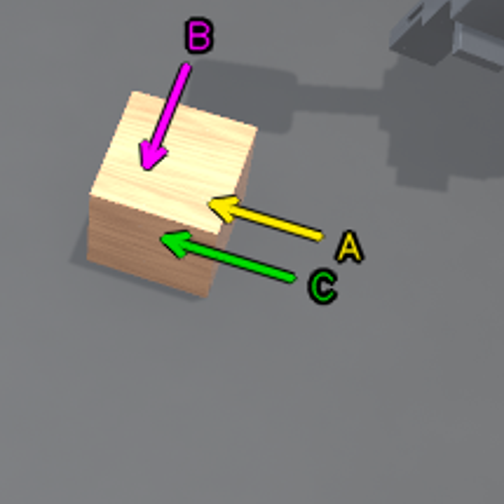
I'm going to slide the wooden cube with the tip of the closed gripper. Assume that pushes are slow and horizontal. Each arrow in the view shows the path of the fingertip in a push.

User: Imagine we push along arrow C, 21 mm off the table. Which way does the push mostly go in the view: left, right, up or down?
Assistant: left

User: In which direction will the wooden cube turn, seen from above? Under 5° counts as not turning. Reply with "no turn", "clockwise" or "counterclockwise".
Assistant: clockwise
